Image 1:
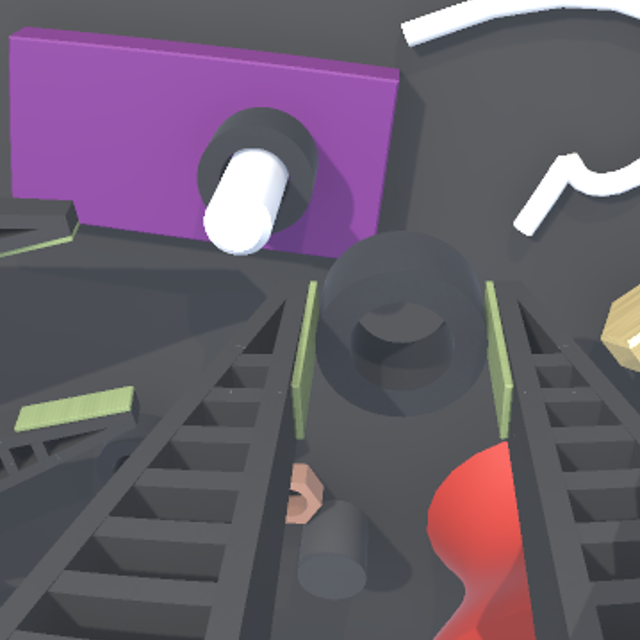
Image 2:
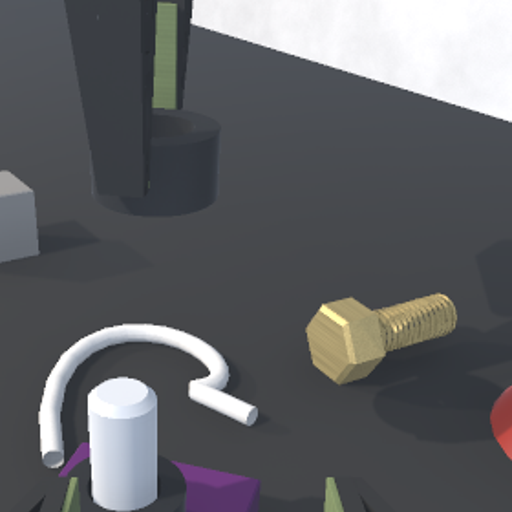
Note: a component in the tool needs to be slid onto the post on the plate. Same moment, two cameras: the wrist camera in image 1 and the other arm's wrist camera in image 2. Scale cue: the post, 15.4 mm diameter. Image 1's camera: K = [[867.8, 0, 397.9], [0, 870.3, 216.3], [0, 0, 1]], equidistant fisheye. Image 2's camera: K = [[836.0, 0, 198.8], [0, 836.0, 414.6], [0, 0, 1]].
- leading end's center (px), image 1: [401, 302]
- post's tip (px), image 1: [236, 228]
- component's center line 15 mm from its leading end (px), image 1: [401, 345]
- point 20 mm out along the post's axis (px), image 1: [219, 270]
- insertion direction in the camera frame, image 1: [0.00, -0.41, 0.91]
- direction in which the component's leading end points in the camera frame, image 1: [0.00, -0.41, 0.91]
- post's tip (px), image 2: [122, 391]
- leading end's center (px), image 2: [155, 193]
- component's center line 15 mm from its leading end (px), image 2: [155, 128]
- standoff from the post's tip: 32 mm
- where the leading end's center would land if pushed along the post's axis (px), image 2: [155, 315]
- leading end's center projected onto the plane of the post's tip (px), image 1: [400, 228]
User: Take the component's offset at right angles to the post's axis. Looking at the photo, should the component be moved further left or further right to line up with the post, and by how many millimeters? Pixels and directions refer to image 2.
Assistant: Further left, 8 mm
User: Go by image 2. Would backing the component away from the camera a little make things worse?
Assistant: Yes
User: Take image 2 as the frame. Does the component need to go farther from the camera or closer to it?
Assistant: Closer to the camera, by 36 mm.
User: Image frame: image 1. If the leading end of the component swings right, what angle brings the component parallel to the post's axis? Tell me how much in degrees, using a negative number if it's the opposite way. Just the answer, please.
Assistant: 0.0
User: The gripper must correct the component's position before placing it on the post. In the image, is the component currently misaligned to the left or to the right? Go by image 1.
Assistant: To the right
